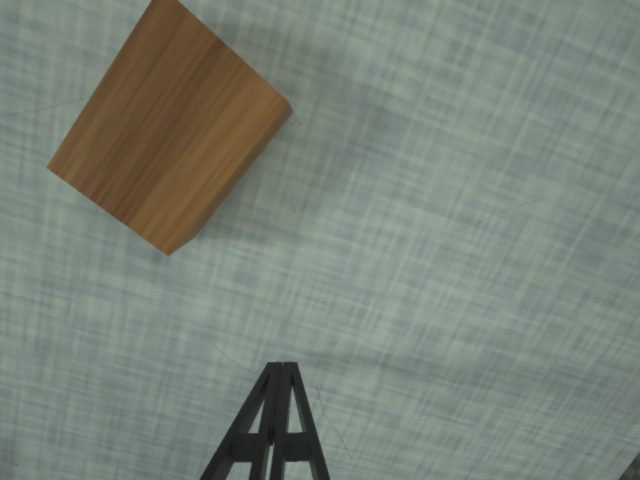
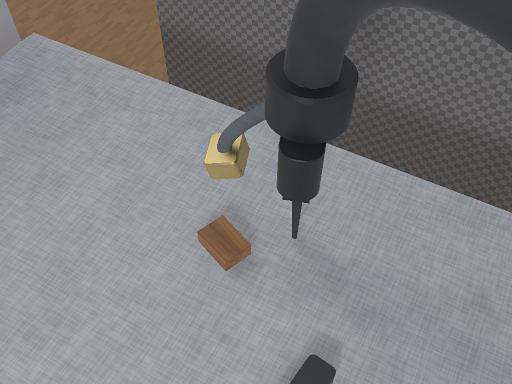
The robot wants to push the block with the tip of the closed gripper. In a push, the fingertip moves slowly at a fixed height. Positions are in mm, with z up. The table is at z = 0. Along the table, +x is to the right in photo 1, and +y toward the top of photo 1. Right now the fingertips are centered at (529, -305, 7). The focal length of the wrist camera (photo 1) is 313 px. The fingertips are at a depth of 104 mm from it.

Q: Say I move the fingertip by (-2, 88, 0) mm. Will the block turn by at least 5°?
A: Yes
